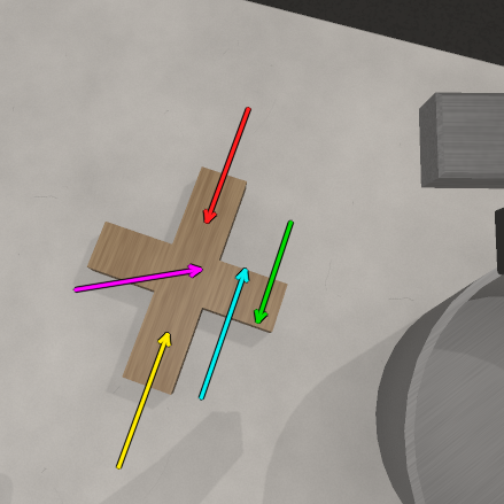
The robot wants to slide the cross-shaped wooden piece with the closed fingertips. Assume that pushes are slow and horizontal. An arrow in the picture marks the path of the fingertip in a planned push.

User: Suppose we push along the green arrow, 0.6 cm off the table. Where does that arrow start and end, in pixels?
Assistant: From [290, 222] to [258, 321]

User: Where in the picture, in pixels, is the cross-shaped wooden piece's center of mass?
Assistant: [187, 277]

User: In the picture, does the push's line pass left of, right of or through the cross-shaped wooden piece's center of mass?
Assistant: Right of it

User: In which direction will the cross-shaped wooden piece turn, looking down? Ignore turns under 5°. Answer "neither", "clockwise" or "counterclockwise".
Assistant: clockwise
